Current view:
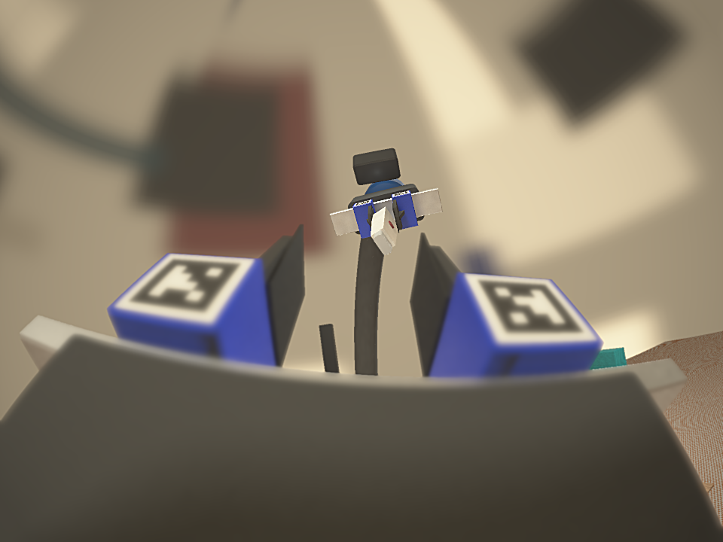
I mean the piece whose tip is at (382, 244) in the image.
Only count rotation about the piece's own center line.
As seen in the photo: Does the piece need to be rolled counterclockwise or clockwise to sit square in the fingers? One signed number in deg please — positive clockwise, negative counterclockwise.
20

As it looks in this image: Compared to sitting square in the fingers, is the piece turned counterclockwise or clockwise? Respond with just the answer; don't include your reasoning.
Counterclockwise

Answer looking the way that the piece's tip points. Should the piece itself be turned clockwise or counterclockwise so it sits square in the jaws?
Counterclockwise

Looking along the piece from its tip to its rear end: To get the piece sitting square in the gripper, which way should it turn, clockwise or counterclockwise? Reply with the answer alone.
Clockwise
